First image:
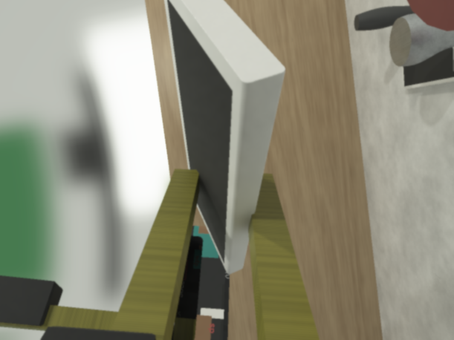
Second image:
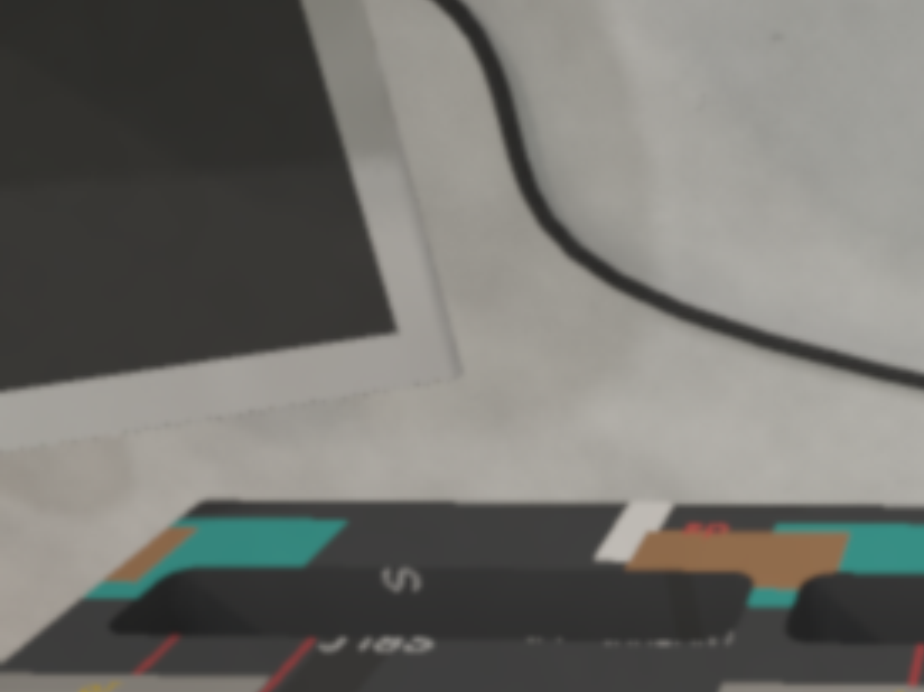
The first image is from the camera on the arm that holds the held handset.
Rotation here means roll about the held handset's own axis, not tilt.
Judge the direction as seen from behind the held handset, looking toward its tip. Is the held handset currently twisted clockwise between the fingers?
no

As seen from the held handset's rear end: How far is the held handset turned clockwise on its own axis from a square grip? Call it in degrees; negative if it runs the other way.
-27

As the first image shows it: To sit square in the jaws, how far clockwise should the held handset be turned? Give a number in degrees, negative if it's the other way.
27

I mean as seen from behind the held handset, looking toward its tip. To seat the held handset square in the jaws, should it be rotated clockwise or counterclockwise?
clockwise
